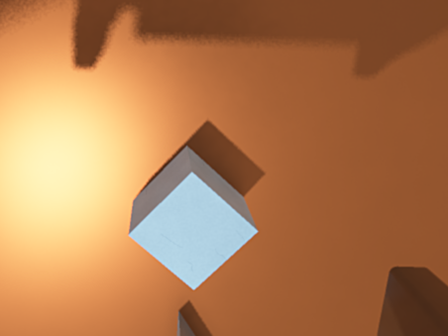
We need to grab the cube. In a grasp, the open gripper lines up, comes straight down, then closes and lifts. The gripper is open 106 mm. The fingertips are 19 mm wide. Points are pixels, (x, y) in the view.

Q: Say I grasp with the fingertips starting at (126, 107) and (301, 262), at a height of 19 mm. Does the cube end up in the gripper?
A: Yes.
